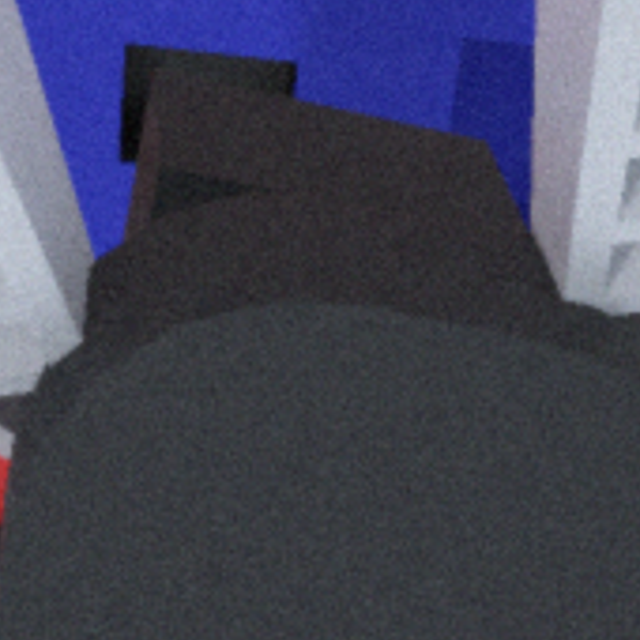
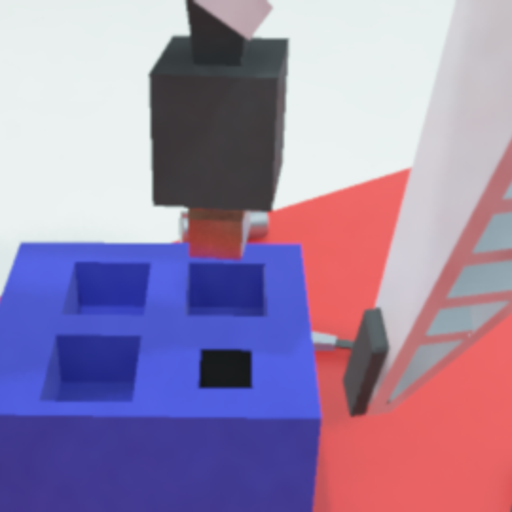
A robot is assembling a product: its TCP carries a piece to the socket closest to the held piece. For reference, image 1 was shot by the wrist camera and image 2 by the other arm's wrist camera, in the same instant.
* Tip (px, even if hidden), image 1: (282, 190)
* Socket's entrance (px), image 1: (207, 112)
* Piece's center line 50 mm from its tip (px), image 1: (329, 425)
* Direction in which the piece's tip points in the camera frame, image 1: [-0.13, -0.53, 0.84]
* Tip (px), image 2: (219, 244)
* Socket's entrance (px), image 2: (225, 368)
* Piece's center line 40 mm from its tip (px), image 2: (222, 40)
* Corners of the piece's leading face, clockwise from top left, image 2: (200, 228), (248, 231), (240, 260), (189, 257)
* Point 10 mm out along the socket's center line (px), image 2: (226, 328)
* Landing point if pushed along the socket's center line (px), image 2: (218, 354)
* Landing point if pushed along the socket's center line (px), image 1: (271, 101)
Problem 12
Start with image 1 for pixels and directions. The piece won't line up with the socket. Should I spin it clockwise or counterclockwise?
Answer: Spin it 6.6° counterclockwise.
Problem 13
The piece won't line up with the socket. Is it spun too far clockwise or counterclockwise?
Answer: It's spun 6.6° too far clockwise.
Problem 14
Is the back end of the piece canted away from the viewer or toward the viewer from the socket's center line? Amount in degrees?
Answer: Away, 0.1°
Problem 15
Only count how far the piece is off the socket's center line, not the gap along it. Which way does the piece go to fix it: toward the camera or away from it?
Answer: Away from the camera, 0.7 mm.
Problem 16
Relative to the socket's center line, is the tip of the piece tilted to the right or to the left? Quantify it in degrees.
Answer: Left, 1.4°
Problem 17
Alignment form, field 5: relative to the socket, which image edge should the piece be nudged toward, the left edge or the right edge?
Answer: Left edge
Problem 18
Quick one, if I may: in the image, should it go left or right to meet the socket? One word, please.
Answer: left
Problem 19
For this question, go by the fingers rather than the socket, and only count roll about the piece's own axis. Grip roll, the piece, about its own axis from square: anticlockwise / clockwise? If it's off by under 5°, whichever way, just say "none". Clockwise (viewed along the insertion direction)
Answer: Clockwise
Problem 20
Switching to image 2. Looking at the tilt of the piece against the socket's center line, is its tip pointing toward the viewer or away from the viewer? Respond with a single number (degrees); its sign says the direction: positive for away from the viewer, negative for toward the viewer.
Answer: -1.4
